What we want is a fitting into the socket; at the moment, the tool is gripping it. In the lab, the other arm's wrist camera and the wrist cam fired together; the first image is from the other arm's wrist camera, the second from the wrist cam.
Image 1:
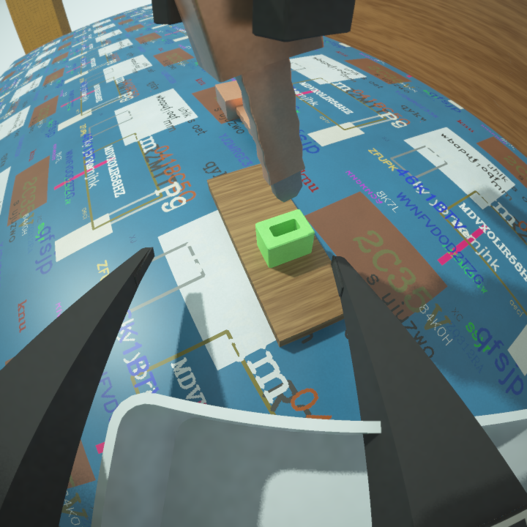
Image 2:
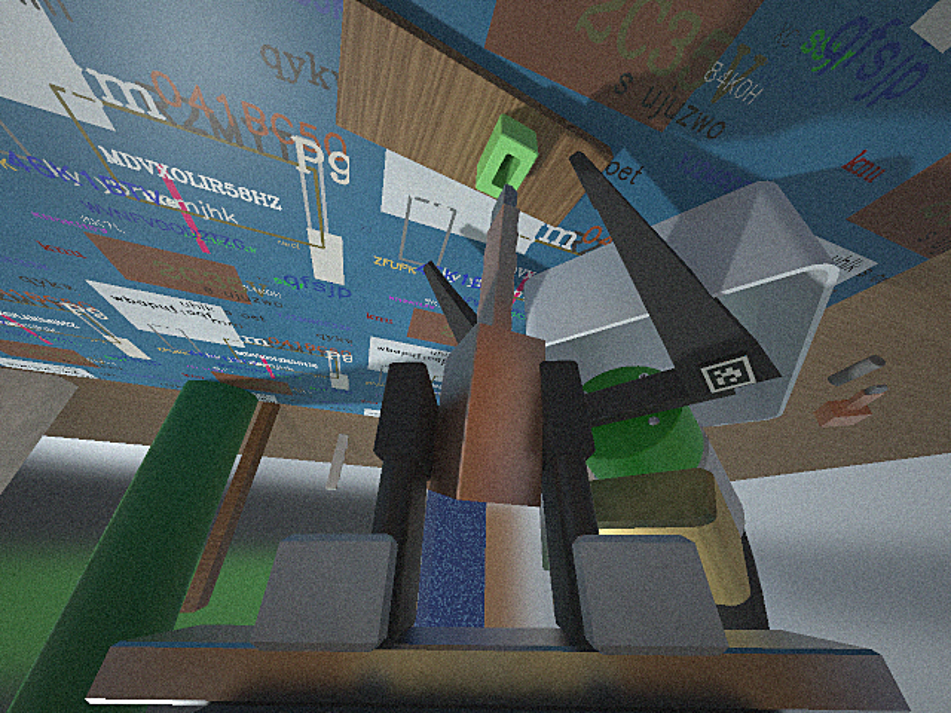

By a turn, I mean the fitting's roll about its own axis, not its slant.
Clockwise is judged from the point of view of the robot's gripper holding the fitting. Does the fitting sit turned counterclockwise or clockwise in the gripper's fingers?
Clockwise
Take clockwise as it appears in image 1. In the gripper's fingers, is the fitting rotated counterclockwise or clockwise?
Clockwise
